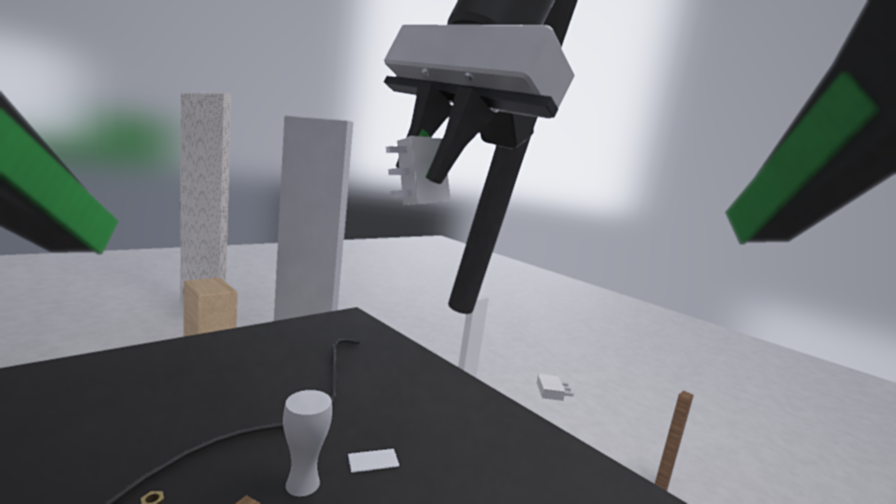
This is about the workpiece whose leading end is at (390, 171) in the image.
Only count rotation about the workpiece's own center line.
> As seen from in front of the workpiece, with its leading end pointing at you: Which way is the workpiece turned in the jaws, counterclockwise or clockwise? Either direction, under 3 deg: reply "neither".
Counterclockwise
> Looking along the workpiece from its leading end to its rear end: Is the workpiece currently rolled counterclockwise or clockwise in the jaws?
Counterclockwise
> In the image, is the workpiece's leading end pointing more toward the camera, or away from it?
Toward
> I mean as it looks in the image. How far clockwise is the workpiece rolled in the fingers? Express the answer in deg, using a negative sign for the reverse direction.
-19
